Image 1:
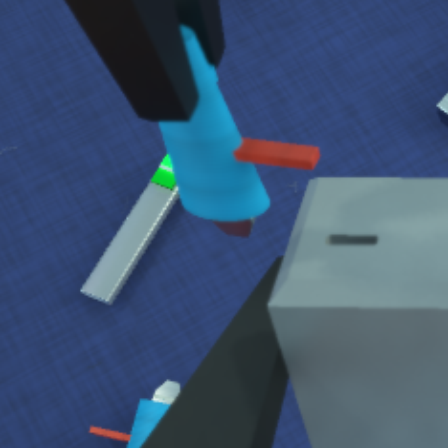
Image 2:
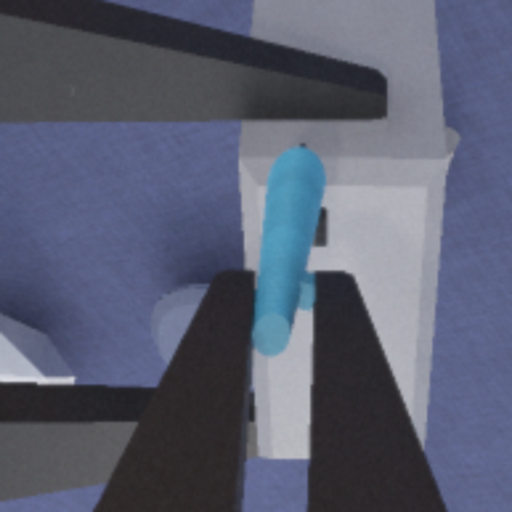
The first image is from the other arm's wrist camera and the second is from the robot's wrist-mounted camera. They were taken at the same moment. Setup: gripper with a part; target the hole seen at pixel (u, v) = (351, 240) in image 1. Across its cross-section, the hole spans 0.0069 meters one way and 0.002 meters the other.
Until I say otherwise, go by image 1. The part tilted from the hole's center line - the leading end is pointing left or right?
Right
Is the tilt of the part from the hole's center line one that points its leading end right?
Yes
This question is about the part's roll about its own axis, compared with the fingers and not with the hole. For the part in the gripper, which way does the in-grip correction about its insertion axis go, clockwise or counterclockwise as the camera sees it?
counterclockwise
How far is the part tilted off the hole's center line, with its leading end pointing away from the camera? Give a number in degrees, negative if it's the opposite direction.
3.9
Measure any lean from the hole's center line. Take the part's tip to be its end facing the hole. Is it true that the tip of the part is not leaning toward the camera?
Yes
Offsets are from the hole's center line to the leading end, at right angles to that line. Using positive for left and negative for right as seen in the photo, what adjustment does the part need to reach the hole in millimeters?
-13.9 mm
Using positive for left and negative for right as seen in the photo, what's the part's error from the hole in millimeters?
+13.9 mm
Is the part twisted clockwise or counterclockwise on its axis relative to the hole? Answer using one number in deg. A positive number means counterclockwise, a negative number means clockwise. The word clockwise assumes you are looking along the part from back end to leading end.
-9.8
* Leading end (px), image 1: (238, 234)
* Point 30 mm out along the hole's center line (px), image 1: (309, 36)
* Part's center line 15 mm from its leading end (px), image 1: (204, 145)
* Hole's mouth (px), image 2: (319, 227)
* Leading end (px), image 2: (301, 153)
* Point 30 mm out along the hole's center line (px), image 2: (314, 405)
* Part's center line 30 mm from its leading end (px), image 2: (271, 334)
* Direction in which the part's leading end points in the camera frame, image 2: [0.08, -0.71, 0.70]
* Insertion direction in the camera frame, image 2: [0.00, -0.71, 0.70]
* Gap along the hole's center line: 2.5 mm
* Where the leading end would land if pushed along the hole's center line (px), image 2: (302, 140)
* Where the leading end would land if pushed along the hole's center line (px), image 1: (242, 248)
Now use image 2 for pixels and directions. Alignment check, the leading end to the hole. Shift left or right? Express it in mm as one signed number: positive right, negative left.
2.6
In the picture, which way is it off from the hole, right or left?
left
